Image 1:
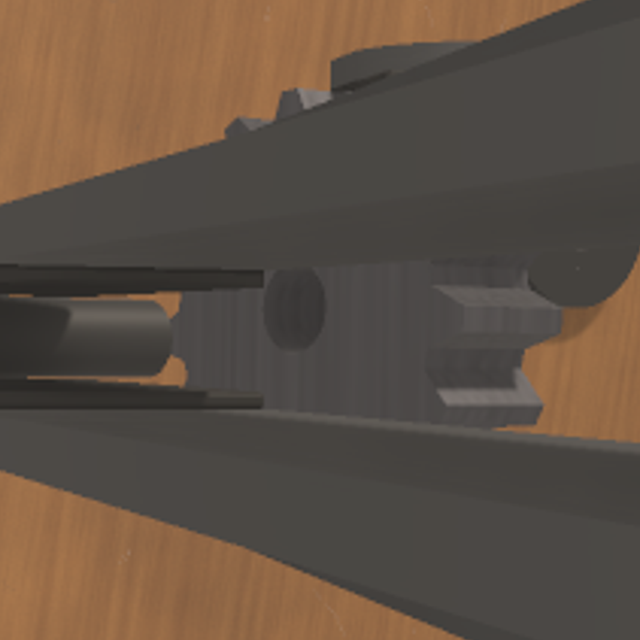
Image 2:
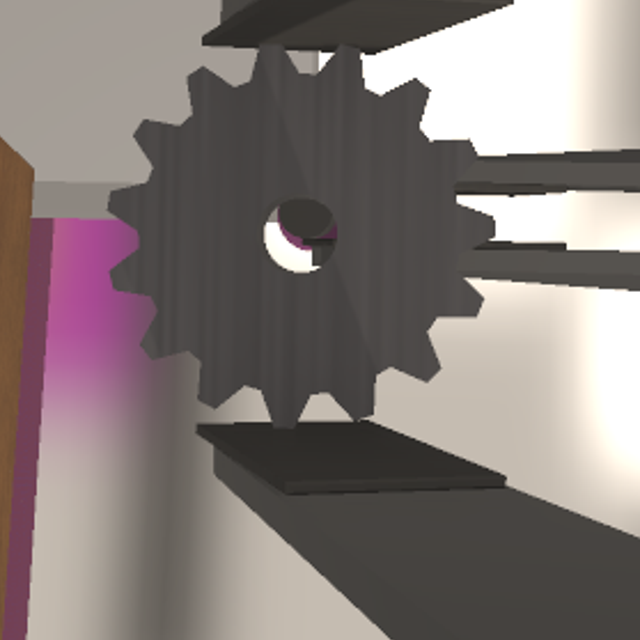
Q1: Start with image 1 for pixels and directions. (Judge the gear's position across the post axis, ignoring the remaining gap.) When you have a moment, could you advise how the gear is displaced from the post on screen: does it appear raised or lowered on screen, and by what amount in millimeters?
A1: Raised, 2.9 mm
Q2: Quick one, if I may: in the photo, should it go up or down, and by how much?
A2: Down, 2.9 mm
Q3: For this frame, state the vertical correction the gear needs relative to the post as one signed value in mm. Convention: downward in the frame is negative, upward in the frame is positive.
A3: -2.9 mm
